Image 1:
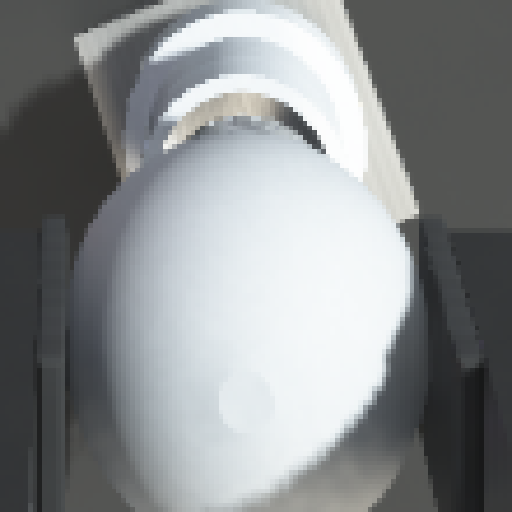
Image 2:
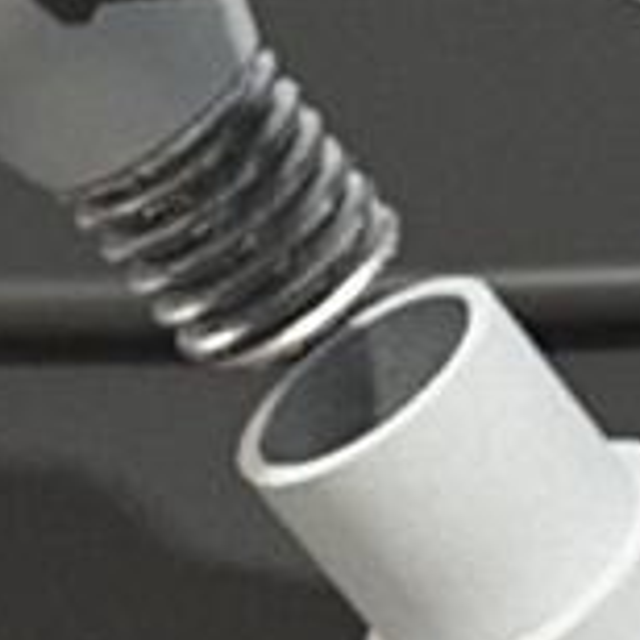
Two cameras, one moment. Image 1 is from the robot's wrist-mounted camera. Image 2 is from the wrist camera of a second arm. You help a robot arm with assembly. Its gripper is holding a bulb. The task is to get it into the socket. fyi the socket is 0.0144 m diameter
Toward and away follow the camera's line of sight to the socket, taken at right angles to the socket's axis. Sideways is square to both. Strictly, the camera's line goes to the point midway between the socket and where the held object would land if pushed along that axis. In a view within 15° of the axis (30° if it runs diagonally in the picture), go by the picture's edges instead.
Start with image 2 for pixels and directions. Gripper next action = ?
It's lined up and straight, so slide it straight in.

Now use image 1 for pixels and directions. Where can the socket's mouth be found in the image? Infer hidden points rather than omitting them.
[244, 189]

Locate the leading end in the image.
[245, 209]

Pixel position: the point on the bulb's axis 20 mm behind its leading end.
[245, 290]

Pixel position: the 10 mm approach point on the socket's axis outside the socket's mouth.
[245, 225]

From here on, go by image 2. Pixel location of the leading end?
[302, 296]

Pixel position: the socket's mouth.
[364, 378]

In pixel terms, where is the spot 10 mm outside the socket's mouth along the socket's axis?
[258, 246]

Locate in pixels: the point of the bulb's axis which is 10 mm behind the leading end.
[193, 161]

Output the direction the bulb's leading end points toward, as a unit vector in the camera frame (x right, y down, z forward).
[0.49, 0.74, 0.46]

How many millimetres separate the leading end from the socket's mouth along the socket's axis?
6.1 mm

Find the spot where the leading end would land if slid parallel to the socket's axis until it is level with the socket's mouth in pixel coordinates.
[366, 377]

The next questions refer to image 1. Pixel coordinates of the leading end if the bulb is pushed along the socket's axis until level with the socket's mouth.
[244, 187]

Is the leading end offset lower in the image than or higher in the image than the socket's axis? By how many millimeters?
0.1 mm higher
